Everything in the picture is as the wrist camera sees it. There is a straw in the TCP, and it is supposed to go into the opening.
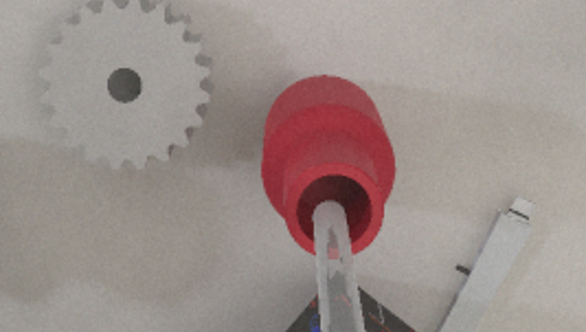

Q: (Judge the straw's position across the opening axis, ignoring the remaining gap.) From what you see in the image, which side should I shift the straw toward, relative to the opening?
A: The right
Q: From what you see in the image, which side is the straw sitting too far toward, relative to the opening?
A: The left
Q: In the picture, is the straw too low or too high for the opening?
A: It's too high in the picture.
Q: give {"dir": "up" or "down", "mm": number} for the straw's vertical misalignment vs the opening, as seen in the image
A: {"dir": "up", "mm": 0.8}
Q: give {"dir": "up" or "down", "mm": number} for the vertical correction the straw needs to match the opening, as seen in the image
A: {"dir": "down", "mm": 0.8}
